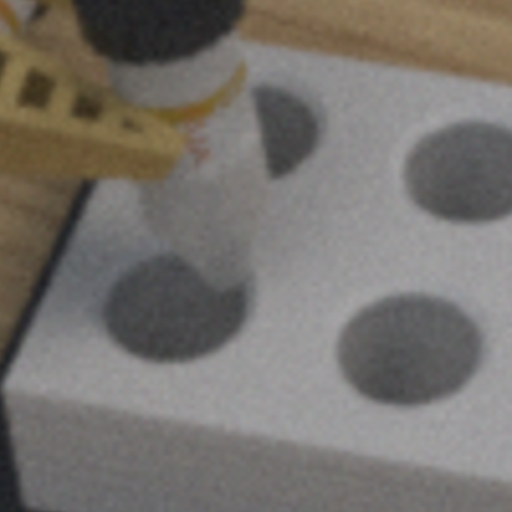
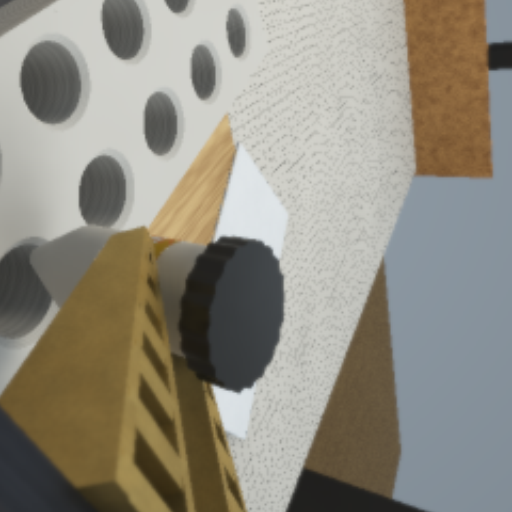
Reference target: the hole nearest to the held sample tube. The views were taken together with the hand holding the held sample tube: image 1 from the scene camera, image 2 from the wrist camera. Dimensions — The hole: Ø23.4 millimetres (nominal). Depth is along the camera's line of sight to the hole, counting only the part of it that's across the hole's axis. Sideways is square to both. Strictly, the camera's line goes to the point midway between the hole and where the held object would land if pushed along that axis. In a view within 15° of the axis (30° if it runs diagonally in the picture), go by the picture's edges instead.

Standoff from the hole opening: 0.5 mm
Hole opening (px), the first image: [174, 298]
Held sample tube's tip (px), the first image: [225, 280]
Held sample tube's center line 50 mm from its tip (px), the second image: [190, 297]
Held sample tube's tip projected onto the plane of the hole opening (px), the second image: [36, 256]
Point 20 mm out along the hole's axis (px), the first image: [163, 216]
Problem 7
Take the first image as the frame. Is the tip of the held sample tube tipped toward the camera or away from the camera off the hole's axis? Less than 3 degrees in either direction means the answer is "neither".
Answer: Toward
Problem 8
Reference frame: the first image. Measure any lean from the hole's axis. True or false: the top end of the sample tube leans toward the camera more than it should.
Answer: False
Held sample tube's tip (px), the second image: [38, 257]
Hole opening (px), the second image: [28, 291]
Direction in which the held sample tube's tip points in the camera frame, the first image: [0.09, 0.80, 0.59]
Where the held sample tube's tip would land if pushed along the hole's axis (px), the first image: [225, 282]
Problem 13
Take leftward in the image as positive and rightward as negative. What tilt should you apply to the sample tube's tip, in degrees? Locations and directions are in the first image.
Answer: 5°
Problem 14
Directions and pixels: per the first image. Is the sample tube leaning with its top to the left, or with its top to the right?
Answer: Top to the left
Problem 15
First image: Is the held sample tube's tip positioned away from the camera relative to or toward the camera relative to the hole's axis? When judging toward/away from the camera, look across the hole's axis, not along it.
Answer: Away
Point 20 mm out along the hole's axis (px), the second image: [87, 305]
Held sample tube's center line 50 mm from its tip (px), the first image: [171, 48]
